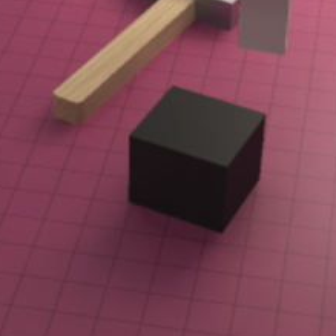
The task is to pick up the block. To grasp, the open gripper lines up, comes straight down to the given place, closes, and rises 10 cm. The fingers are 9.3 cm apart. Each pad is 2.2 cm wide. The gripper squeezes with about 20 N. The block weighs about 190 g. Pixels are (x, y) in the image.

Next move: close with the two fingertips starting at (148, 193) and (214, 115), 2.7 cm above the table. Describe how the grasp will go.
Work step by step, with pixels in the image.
Way in: clear.
The fingers overlap it by 2.6 cm from their tips.
Width at the pads: 6.0 cm
Once gripped, the pads press on it head-on.
Weight: about 190 g
Center of mass: (196, 158), 1.0 cm horizontally from the middle of where it's gripped
The pads can hold that.
Answer: It's held firmly, and lifts cleanly.
